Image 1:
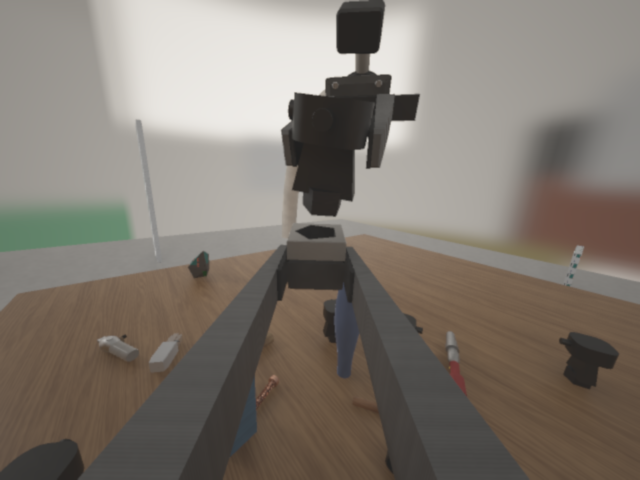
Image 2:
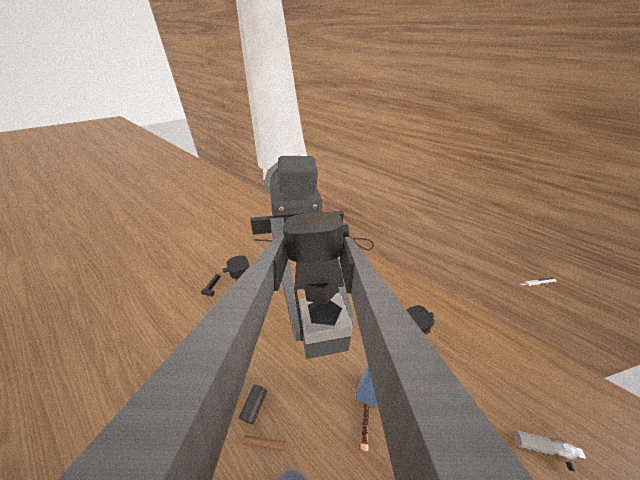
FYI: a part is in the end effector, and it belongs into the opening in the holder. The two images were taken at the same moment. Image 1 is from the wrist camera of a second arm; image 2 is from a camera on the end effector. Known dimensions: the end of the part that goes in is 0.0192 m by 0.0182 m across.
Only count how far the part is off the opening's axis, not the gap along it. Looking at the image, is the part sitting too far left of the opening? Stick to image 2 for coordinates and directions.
Yes
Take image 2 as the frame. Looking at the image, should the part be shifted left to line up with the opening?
No
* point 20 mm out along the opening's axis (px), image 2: [325, 288]
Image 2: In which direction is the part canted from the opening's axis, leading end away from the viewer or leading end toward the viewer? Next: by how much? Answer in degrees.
toward, 9 deg
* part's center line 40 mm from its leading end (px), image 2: [313, 232]
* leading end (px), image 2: [320, 294]
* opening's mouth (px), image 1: [316, 231]
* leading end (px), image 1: [322, 208]
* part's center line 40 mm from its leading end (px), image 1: [333, 115]
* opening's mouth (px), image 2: [324, 311]
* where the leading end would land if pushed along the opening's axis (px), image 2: [320, 308]
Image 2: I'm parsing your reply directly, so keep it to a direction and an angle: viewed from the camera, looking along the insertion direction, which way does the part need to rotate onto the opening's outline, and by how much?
counterclockwise 12°
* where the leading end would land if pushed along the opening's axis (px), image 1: [321, 233]
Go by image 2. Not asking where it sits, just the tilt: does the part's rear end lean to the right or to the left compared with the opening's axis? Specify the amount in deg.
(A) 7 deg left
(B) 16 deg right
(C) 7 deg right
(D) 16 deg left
A
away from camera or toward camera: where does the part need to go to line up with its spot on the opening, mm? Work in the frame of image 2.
toward camera, 2.0 mm
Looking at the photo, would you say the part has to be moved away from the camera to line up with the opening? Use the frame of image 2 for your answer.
No
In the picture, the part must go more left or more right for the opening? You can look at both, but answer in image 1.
More left
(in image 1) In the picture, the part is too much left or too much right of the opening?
Too much right
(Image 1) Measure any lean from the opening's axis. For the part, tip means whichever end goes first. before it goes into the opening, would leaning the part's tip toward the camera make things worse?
no
